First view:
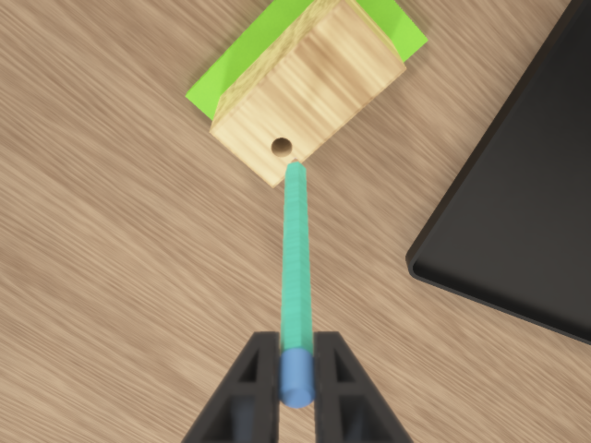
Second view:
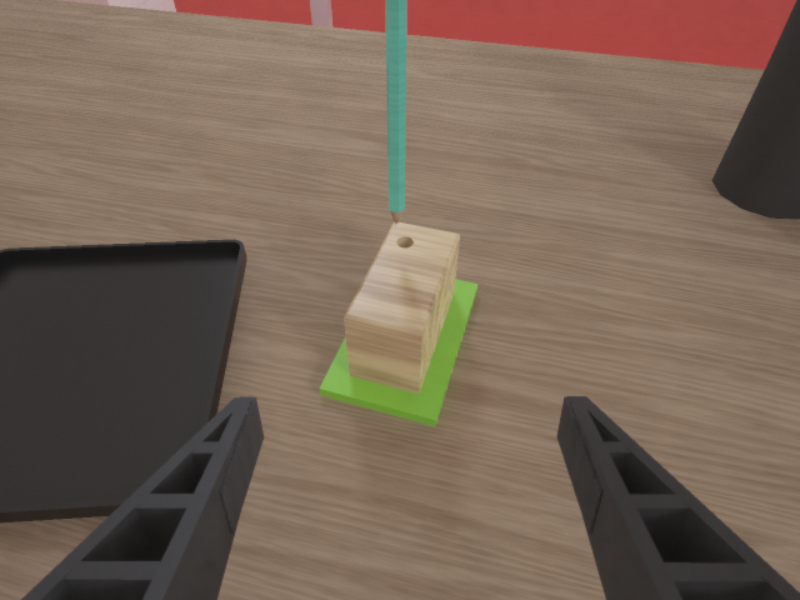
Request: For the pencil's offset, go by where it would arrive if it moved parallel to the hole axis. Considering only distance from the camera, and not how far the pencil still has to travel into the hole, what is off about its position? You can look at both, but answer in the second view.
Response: It is too close to the camera
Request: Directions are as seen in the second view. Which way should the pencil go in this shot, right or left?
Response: It should go right.
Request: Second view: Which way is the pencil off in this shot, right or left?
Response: It's off to the left.
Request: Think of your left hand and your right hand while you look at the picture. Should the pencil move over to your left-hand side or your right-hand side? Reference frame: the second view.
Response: It should move over to the right-hand side.
